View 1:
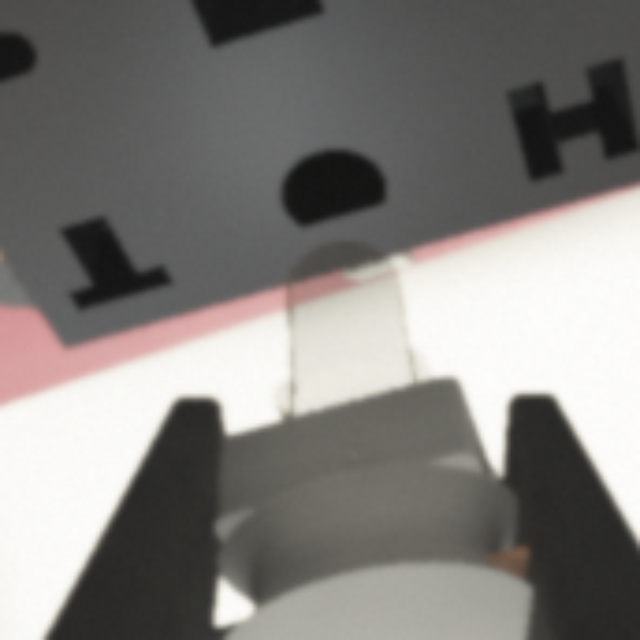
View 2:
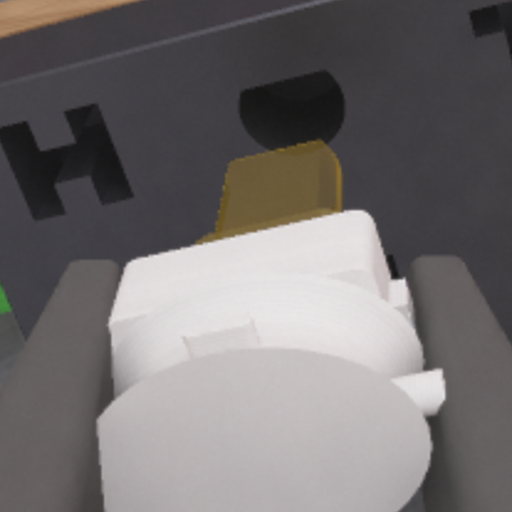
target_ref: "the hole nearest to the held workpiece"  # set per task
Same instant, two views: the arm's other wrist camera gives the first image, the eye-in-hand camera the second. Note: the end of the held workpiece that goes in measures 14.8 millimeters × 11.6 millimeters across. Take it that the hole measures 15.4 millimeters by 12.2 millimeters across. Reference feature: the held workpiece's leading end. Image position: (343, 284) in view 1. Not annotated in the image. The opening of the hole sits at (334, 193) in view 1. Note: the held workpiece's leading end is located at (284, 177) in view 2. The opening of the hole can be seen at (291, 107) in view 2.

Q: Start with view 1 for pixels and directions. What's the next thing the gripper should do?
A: It's lined up and straight, so slide it straight in.
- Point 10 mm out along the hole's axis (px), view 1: (338, 236)
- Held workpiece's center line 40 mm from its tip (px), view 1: (370, 543)
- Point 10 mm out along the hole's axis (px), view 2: (288, 139)
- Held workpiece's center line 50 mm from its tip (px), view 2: (255, 449)
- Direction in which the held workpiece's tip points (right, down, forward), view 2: [0.07, -0.40, 0.91]
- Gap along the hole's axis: 20 mm
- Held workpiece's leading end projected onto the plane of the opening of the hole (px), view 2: (292, 109)
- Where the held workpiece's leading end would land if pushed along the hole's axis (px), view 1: (333, 191)
